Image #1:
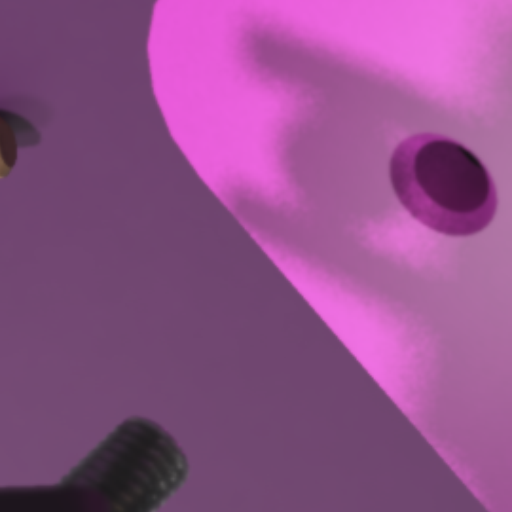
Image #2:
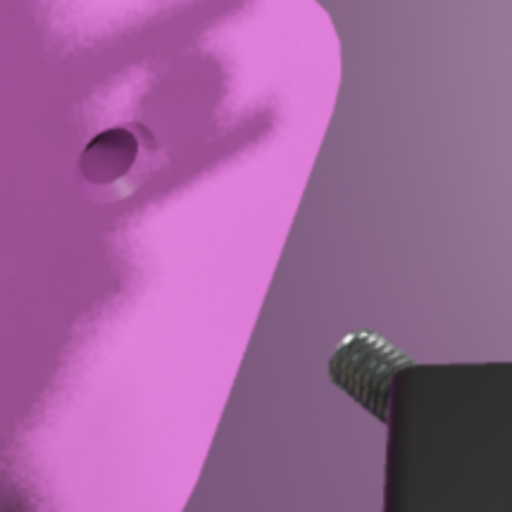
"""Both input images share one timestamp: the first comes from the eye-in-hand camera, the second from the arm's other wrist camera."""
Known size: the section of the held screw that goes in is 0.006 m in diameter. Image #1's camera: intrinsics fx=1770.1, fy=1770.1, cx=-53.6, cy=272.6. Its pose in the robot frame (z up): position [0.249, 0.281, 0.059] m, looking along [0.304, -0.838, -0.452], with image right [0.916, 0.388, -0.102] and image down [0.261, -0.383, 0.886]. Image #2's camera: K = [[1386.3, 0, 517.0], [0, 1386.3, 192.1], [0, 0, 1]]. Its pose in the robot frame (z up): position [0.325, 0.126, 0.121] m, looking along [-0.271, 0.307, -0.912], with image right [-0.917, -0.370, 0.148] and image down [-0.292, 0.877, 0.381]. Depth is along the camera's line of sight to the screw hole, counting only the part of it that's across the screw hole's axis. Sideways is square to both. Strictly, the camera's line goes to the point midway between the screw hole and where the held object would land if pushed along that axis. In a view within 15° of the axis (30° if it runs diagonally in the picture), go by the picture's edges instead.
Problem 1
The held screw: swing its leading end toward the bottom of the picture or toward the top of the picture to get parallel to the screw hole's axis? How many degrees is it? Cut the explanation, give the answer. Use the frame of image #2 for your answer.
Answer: Up, 3°
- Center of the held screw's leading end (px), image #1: [156, 449]
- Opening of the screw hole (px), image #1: [442, 185]
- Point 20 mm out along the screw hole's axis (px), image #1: [303, 321]
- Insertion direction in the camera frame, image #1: [0.66, -0.52, 0.54]
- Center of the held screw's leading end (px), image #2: [352, 356]
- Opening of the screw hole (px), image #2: [116, 162]
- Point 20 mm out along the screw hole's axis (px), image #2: [232, 263]
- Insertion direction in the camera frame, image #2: [-0.69, -0.48, 0.54]
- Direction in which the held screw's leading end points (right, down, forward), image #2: [-0.71, -0.43, 0.56]
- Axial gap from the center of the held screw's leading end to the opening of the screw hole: 37 mm
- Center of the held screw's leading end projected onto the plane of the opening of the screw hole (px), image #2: [124, 158]
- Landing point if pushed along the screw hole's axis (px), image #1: [432, 180]
